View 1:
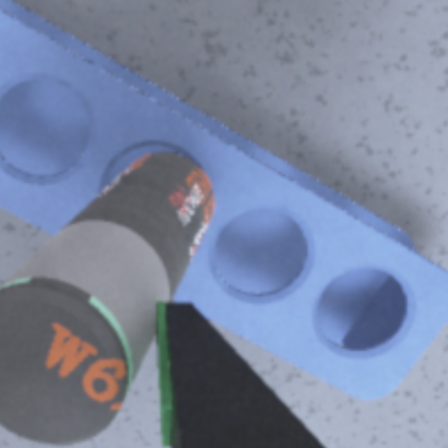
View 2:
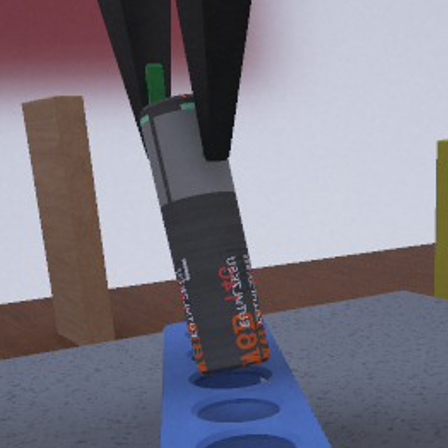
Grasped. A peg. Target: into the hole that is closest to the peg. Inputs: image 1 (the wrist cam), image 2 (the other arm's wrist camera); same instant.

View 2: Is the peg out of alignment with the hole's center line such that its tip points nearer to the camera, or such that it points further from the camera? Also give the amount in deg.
12.1 degrees nearer

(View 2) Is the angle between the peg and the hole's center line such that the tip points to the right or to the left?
Right

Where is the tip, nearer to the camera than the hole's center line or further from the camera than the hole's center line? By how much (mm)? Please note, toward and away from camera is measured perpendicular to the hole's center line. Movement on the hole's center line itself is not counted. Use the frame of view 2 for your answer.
3.1 mm nearer
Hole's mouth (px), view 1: (153, 194)
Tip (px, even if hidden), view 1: (166, 198)
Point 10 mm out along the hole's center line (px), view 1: (154, 204)
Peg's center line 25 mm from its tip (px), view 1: (146, 225)
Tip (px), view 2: (235, 367)
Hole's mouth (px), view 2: (230, 376)
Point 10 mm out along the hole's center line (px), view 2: (228, 352)
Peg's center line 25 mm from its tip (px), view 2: (221, 304)
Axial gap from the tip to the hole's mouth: 4.5 mm
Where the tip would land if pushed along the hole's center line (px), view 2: (235, 378)
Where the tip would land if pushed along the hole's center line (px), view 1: (166, 194)

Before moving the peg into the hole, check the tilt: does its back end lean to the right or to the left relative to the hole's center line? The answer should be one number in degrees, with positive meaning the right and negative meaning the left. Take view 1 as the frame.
-14.5

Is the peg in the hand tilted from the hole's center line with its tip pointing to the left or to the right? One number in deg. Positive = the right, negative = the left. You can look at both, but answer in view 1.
14.5
